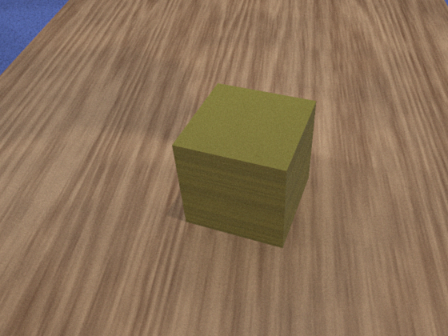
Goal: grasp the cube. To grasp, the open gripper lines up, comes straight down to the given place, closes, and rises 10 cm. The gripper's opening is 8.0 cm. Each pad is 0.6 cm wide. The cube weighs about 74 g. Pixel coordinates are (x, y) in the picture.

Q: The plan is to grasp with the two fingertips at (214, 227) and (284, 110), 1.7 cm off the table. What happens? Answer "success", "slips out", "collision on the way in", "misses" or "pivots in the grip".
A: success
